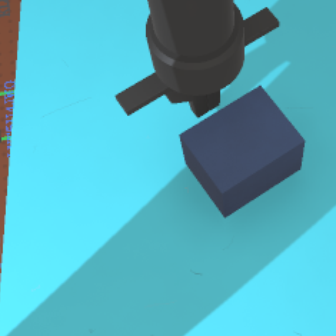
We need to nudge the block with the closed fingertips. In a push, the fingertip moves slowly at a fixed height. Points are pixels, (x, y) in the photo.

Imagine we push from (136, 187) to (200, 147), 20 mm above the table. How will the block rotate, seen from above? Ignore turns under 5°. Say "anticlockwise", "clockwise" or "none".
clockwise

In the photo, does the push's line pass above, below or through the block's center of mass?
Above it

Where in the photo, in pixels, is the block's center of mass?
(242, 152)
